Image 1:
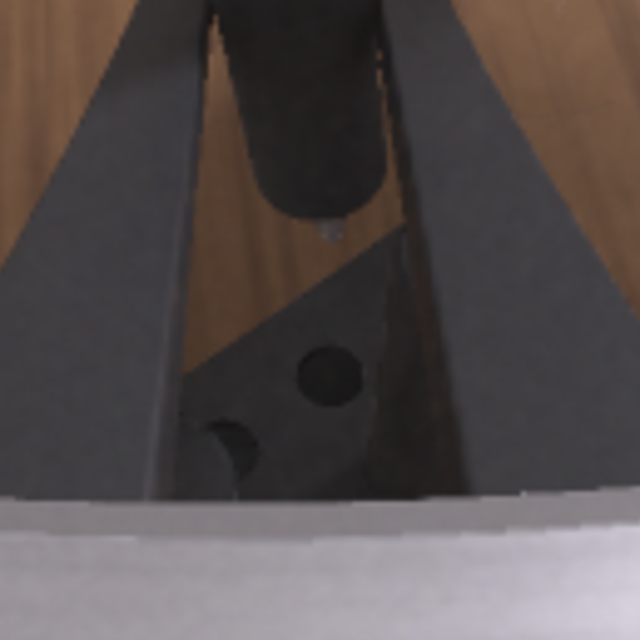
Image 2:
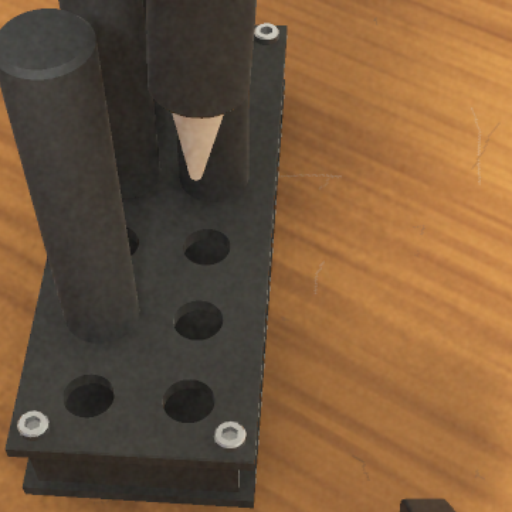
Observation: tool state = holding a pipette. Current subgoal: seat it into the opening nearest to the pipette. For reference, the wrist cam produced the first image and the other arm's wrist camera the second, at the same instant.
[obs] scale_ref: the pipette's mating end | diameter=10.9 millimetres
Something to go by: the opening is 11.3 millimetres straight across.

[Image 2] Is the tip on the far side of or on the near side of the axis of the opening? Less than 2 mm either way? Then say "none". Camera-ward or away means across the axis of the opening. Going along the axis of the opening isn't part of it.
none
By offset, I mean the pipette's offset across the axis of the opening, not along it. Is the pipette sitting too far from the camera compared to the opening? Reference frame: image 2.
No
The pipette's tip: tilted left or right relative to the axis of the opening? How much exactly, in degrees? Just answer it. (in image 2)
4° left
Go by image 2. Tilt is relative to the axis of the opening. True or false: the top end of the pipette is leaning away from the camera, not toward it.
True
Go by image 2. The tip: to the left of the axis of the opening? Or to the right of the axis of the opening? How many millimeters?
2 mm right
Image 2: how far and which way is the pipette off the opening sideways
2 mm right
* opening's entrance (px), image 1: (330, 376)
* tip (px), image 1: (332, 237)
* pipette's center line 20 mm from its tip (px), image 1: (319, 156)
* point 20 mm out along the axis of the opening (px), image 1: (333, 320)
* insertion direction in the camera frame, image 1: [-0.01, 0.67, 0.74]
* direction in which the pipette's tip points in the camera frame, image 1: [0.10, 0.66, 0.74]
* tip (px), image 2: (195, 176)
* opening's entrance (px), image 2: (198, 320)
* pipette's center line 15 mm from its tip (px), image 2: (198, 102)
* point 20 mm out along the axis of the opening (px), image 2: (193, 258)
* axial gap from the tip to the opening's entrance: 42 mm
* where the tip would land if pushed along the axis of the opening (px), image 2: (204, 322)
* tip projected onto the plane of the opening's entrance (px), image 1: (326, 367)
